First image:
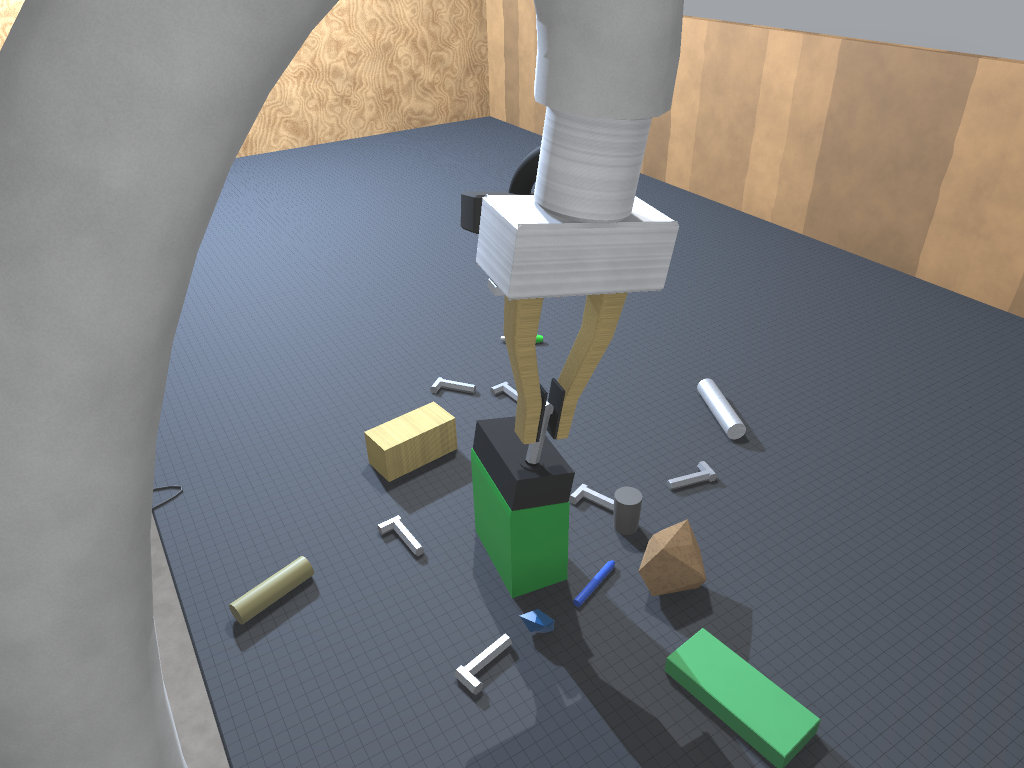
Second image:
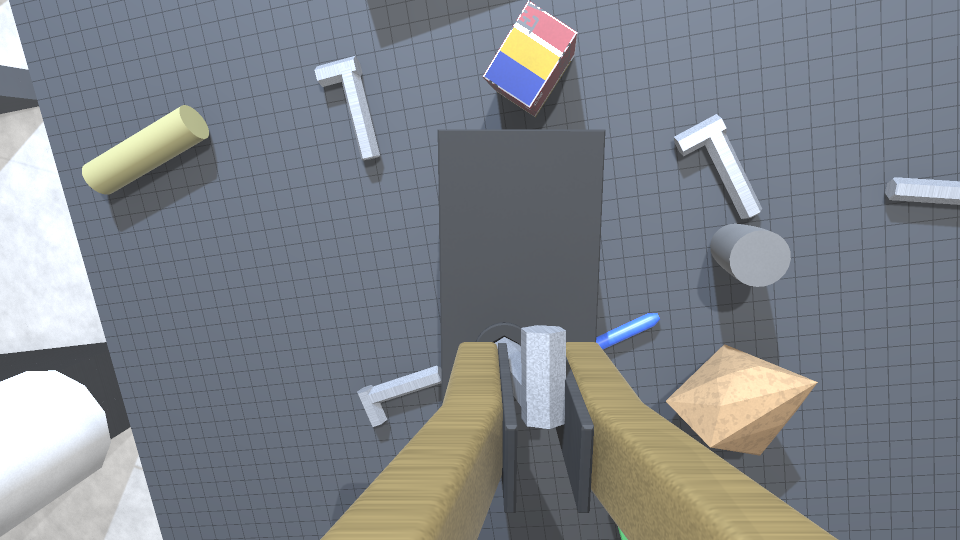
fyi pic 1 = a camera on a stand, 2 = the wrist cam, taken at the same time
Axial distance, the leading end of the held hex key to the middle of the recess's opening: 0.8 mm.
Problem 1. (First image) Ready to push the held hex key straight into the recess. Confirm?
No. Swing the held hex key's tail end 2° left and 10° closer to the camera, pivoting on its tip. Then slide it straight in.

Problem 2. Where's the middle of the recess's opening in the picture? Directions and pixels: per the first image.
(531, 462)

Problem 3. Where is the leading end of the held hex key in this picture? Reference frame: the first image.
(531, 461)

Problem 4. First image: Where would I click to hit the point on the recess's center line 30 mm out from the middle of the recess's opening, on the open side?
(538, 425)

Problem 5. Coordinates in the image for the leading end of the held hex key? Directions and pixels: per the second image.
(504, 353)

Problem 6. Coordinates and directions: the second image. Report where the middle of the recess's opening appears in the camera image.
(504, 352)

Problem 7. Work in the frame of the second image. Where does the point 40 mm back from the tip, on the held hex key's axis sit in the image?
(542, 397)

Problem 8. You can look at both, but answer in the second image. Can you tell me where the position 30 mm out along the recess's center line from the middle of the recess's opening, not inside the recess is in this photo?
(514, 398)

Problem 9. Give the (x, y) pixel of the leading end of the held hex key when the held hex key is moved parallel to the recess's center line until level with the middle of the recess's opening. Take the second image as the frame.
(504, 352)

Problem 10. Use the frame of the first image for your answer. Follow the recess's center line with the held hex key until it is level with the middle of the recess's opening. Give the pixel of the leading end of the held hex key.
(531, 462)

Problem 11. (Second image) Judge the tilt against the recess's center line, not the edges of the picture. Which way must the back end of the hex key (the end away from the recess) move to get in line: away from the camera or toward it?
Away from the camera

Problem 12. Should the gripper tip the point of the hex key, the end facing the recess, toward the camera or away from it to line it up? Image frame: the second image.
Toward the camera
